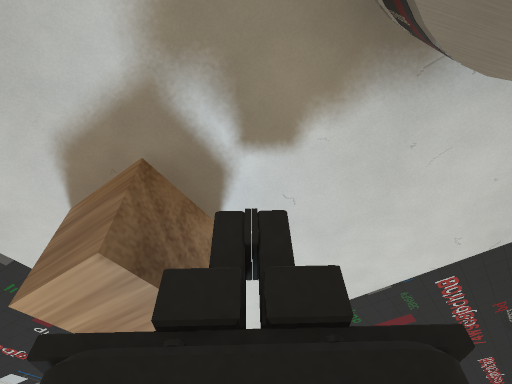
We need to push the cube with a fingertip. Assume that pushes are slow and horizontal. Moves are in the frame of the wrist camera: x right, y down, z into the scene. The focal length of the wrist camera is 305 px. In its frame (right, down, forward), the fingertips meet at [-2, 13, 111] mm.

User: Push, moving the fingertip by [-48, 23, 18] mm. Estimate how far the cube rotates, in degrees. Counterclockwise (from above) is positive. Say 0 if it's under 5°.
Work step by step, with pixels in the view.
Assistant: The push goes from [251, 227] to [139, 276].
In the view, it goes mostly left.
The center of mass is at [132, 258]. Projected to the push's height, it's at [127, 270].
The push's line passes below the center of mass.
Pushing left, below the center of mass, turns it clockwise.
Answer: -33
